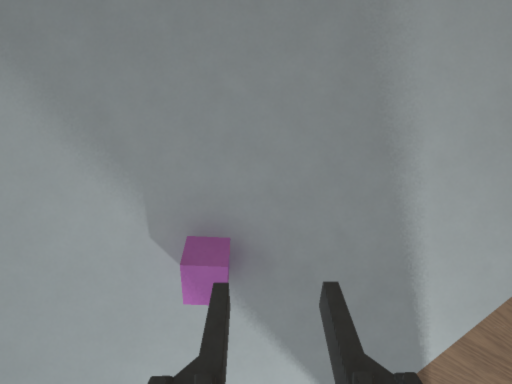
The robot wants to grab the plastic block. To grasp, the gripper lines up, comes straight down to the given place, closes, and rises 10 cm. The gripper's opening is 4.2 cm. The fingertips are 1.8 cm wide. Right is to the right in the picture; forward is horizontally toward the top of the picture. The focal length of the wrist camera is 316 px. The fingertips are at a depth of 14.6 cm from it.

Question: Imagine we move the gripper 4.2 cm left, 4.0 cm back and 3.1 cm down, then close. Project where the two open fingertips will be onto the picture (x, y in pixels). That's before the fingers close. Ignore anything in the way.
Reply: (166, 296) and (235, 295)

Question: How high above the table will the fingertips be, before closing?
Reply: 3.1 cm

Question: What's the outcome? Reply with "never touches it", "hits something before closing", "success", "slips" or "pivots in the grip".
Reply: never touches it

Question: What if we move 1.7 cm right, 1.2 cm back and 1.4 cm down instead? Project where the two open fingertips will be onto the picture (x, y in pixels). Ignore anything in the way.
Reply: (265, 287) and (346, 286)

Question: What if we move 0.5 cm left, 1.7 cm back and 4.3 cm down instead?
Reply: (227, 255) and (296, 254)

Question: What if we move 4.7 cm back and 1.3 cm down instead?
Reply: (234, 328) and (307, 327)

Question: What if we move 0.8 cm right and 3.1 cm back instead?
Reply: (247, 334) and (328, 333)

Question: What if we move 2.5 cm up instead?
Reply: (226, 349) and (332, 348)

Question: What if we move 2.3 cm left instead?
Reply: (179, 295) and (271, 294)

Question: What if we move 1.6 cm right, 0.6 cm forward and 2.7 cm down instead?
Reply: (263, 244) and (343, 243)
